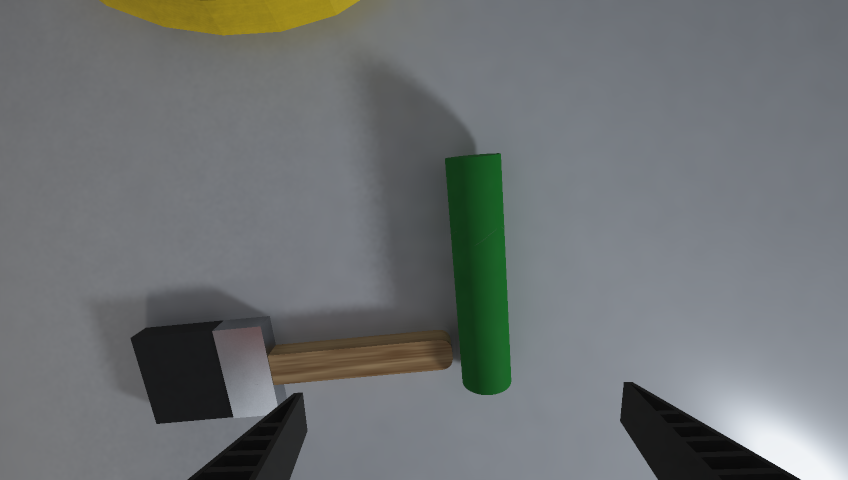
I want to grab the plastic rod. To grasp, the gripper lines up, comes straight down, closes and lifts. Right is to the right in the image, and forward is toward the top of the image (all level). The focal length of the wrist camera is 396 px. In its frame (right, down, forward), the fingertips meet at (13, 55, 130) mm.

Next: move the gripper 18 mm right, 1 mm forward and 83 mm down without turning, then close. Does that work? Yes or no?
Yes
